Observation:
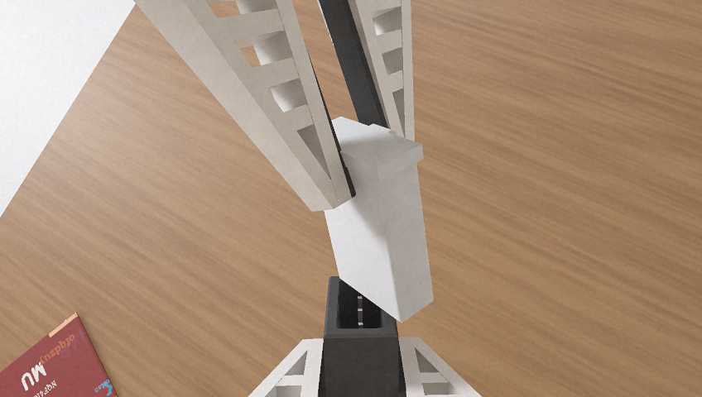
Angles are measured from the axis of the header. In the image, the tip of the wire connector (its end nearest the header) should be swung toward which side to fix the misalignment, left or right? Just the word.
left
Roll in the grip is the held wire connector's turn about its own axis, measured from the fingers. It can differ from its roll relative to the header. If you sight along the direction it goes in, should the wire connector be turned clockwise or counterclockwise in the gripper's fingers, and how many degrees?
Counterclockwise, 14.8 degrees
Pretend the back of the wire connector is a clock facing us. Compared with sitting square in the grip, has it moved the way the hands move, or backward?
It has moved the way the hands move, 14.8°.
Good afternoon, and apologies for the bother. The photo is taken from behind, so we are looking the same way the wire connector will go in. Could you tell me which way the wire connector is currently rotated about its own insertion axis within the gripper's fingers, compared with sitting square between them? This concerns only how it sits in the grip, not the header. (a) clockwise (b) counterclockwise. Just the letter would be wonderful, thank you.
a
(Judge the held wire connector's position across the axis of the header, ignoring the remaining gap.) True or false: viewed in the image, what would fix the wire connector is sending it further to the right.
False
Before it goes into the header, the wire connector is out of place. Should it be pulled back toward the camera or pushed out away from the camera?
Pushed out
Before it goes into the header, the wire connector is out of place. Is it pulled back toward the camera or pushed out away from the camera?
Pulled back
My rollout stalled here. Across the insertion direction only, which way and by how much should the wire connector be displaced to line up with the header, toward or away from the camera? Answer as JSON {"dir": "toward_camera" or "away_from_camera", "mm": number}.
{"dir": "away_from_camera", "mm": 1.7}
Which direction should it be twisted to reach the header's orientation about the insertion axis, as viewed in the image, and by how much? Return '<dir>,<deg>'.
clockwise,36.3
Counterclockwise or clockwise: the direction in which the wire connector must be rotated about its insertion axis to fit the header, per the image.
clockwise
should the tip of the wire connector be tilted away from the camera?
no
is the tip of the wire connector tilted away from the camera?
yes
